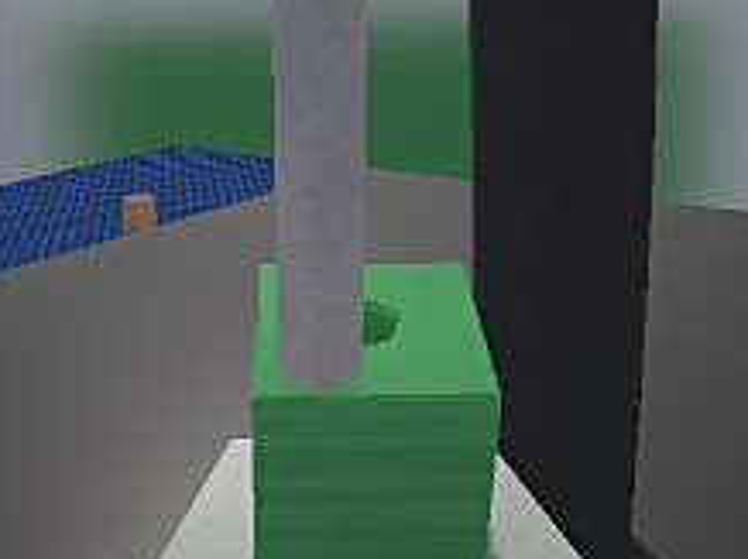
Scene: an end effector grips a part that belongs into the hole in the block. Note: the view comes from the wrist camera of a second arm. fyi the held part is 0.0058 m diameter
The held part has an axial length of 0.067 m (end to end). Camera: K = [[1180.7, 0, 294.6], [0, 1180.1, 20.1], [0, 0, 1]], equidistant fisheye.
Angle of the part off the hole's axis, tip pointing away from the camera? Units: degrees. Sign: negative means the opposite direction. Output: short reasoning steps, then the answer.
Tip at [319, 366]
20 mm back along its center line: [320, 84]
If it were straight, that would be at [321, 87]
The difference has a component of 2.9 px away from the camera
At about 4.83 px/mm, that's 2.9 / 4.83 = 0.6 mm
Its back end leans asin(0.6 / 20) = 2° that way, so its tip points towards the camera
=> -2

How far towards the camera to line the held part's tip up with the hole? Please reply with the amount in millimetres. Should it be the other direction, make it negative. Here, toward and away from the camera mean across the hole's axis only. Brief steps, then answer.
Tip at [319, 366], hole at [353, 322]
Gap along the axis ≈ 2.1 mm
Pushed straight in, it lands at [319, 393]
Its miss has a component of 71.3 px towards the camera
Scale that way ≈ 6.91 px/mm
Offset = 71.3 / 6.91 = 10.3 mm
=> -10.3
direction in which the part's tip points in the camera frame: [0.00, 0.98, 0.22]
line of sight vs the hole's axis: 61 degrees
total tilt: 2 degrees
